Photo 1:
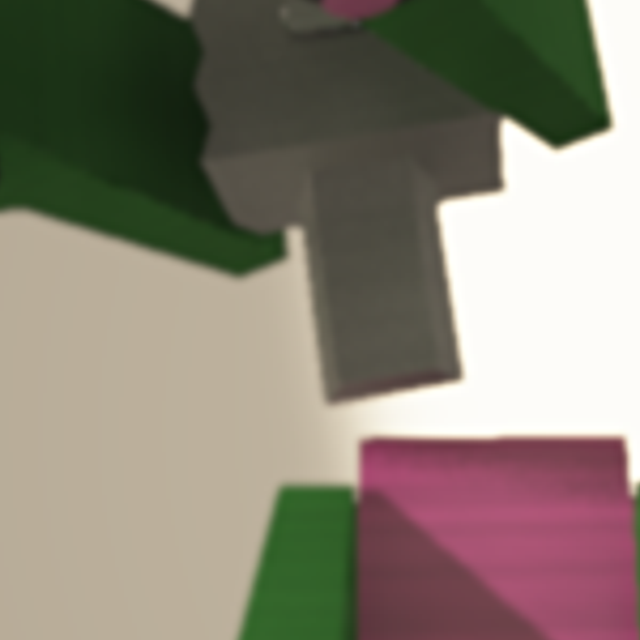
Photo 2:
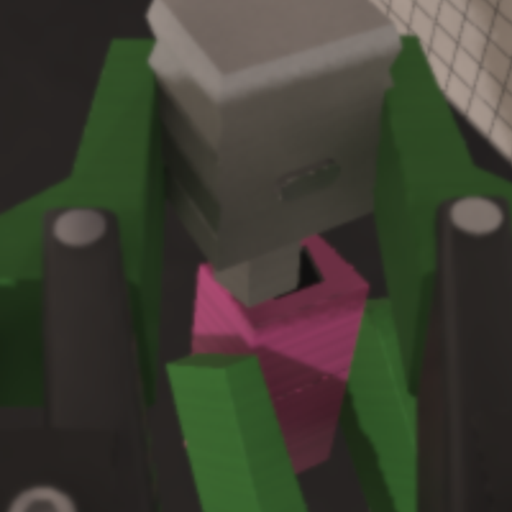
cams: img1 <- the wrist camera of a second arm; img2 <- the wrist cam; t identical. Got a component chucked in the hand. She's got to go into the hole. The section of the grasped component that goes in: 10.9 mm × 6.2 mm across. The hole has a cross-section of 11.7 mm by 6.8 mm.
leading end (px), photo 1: [392, 385]
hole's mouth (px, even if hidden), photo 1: [491, 458]
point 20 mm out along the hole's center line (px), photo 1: [486, 213]
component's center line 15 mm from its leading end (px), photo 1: [365, 195]
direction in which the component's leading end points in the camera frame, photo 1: [0.18, 0.96, -0.20]
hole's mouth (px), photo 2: [285, 273]
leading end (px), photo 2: [261, 282]
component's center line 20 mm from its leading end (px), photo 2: [265, 173]
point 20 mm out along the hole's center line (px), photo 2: [304, 159]
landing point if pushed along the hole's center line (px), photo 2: [257, 307]
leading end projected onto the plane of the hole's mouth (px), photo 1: [392, 445]
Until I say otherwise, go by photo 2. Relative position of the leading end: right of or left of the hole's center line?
left
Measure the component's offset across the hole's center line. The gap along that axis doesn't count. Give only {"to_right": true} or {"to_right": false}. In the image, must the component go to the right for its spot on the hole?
{"to_right": true}
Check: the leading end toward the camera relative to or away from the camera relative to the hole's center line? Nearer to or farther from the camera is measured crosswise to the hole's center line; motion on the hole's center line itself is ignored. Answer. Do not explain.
toward
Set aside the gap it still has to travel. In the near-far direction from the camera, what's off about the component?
It's too near the camera.
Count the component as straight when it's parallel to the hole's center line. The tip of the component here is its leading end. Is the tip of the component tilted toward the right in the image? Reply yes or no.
yes
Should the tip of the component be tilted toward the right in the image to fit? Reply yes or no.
no
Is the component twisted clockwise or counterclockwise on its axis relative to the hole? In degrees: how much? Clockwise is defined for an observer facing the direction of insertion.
3° clockwise
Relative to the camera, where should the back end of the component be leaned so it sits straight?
Away from the camera
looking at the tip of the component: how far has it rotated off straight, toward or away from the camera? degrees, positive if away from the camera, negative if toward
+8°
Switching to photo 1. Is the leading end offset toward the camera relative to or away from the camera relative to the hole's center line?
toward
